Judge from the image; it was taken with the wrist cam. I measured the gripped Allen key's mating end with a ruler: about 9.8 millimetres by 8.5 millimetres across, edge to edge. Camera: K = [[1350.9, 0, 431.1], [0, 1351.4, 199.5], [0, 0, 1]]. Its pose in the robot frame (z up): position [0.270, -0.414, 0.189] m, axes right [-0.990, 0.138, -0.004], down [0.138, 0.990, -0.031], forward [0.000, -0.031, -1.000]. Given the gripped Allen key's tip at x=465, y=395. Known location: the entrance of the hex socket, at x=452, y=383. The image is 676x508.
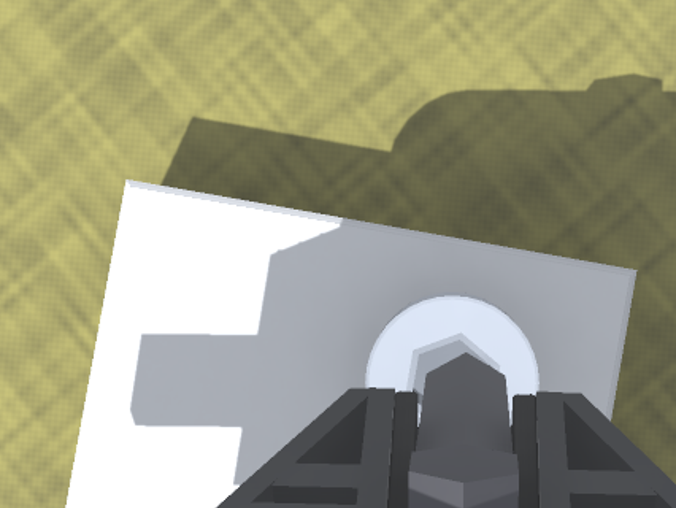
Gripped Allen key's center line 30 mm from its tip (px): x=463, y=487
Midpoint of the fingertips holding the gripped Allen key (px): x=464, y=428
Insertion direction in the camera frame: [0.00, 0.03, 1.00]

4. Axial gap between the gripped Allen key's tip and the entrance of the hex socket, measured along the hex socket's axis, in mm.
Can't tell exactly when looking along the axis: about 0 to 17 mm. A look from the side would settle it.
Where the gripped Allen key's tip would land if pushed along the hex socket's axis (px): x=463, y=385
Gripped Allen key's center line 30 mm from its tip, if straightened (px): x=472, y=435

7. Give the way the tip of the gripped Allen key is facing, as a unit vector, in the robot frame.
[-0.05, -0.14, -0.99]

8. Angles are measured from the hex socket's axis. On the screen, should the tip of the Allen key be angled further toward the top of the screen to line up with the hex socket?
No

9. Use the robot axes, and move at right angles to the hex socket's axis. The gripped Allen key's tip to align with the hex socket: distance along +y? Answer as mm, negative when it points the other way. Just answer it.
0

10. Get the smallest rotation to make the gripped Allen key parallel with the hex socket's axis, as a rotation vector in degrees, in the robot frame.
[8, -3, 0]

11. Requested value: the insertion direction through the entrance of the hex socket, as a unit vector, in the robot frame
[0.00, 0.00, -1.00]

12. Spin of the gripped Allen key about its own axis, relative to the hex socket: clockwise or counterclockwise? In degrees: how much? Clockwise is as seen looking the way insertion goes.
Counterclockwise, 9 degrees

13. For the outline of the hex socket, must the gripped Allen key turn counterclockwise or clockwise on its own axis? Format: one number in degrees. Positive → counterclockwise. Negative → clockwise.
-9

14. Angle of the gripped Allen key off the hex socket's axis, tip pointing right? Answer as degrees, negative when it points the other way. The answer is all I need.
+1

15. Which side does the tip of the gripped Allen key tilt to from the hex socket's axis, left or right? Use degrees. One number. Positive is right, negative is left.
+1
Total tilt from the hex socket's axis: 9 degrees
